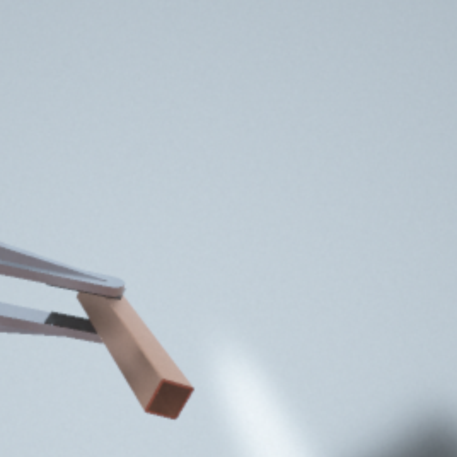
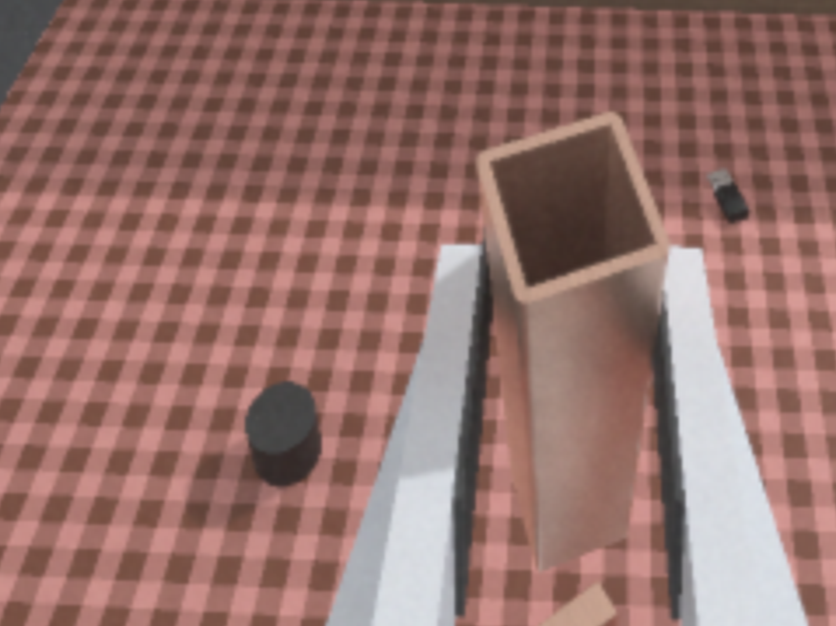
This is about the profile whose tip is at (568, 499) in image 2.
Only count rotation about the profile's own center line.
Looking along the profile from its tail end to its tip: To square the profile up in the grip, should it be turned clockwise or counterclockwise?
clockwise
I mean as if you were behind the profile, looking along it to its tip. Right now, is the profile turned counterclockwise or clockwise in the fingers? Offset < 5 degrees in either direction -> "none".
counterclockwise
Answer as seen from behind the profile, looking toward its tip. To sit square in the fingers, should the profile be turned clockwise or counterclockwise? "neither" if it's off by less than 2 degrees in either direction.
clockwise
